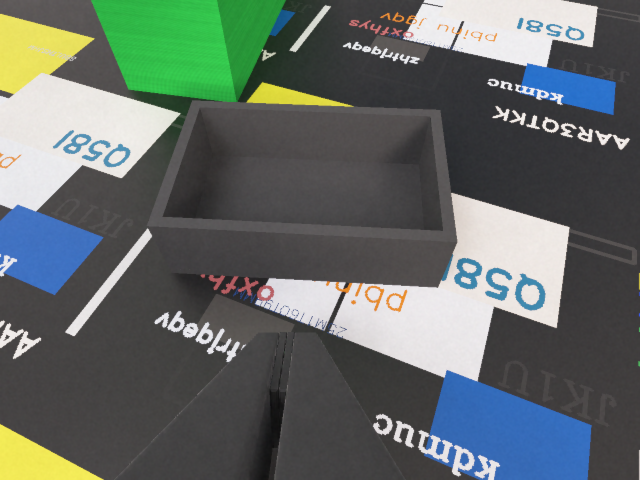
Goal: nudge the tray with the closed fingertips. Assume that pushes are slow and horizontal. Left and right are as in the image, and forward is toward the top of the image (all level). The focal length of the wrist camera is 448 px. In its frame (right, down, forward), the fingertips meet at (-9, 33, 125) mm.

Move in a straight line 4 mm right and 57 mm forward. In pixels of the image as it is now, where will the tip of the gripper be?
(307, 201)

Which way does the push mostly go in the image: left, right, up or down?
up

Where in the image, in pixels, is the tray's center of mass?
(309, 196)

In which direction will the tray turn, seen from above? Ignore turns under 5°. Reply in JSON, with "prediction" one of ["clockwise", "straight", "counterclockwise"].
{"prediction": "straight"}

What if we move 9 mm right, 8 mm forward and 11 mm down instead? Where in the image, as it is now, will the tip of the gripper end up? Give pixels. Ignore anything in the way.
(320, 343)

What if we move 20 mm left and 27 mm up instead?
(192, 314)

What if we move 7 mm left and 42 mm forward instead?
(271, 234)

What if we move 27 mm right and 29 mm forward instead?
(377, 269)
